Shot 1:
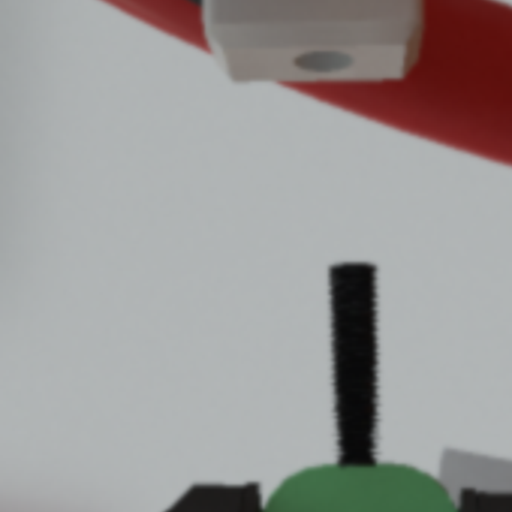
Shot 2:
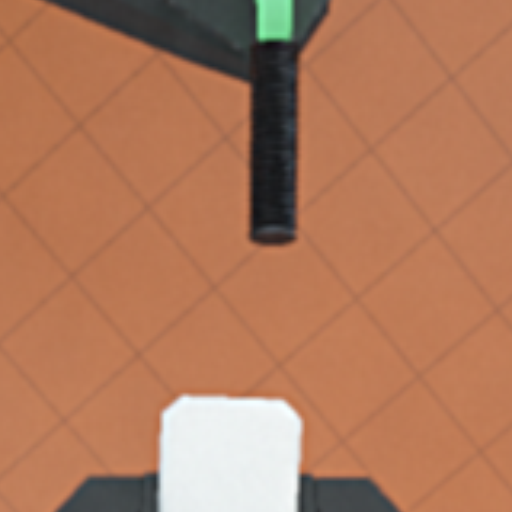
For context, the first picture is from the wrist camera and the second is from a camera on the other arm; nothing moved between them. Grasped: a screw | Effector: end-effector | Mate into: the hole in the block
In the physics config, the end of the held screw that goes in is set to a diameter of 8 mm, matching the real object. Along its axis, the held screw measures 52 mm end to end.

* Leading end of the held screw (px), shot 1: (352, 266)
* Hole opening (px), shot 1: (323, 61)
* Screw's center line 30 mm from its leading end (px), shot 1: (357, 462)
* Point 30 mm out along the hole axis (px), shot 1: (327, 271)
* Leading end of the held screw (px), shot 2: (272, 239)
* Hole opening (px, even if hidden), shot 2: (229, 415)
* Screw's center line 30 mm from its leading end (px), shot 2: (274, 50)
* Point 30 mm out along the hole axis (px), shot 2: (239, 221)
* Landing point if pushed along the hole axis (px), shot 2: (262, 420)
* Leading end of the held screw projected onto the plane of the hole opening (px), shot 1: (349, 72)
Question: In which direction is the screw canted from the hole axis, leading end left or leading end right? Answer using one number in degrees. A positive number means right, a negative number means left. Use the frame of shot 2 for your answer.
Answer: 2.4
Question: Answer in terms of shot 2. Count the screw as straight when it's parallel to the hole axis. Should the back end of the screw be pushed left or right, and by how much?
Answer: Right, 2.4°
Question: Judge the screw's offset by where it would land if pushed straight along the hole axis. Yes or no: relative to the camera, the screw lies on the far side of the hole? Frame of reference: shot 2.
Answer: Yes
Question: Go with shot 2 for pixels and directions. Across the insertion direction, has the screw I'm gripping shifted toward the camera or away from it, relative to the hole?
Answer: It has shifted away from the camera.
